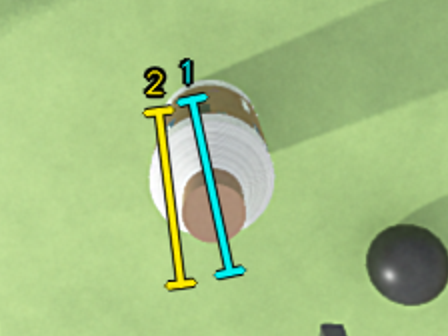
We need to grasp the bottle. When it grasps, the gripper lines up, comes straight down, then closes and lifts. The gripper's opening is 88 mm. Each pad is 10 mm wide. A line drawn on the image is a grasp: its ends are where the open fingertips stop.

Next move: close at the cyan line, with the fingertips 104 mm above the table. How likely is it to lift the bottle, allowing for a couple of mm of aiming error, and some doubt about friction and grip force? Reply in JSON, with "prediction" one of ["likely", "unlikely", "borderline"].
{"prediction": "likely"}
